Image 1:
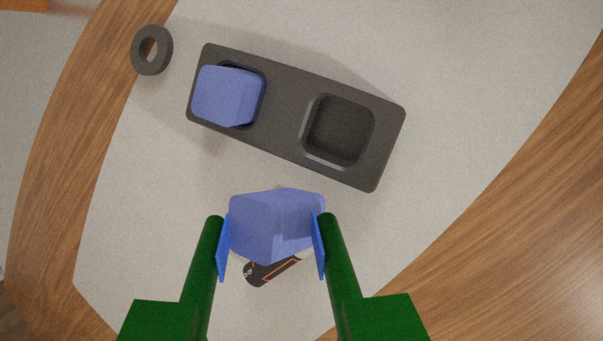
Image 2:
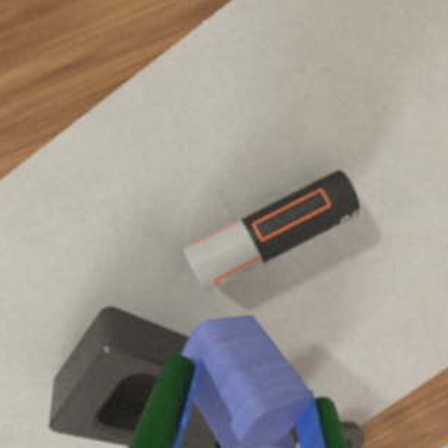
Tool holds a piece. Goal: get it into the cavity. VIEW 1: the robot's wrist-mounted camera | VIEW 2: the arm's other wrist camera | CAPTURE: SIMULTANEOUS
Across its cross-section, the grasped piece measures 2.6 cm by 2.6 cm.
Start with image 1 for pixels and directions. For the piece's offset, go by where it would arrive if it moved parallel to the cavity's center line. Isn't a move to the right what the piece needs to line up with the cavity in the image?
Yes
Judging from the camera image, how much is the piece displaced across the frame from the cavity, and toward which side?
14.4 mm toward the left
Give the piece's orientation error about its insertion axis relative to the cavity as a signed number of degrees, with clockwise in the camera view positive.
-17.6°
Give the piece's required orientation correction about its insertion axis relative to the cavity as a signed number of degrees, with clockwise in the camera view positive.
17.6°
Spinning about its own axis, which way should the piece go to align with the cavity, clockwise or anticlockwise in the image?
It should go clockwise.
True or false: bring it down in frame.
False
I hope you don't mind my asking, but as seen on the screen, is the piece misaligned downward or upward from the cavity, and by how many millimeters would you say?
Downward, 41.1 mm
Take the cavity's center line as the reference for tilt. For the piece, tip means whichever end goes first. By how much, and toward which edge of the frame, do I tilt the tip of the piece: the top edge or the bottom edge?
8.5° toward the top edge
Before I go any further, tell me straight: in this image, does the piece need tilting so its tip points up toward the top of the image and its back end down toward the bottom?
Yes
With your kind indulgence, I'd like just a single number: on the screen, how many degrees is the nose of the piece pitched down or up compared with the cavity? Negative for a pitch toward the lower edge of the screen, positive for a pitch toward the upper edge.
-8.5°
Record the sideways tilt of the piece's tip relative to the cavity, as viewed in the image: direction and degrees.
Right, 20.3°
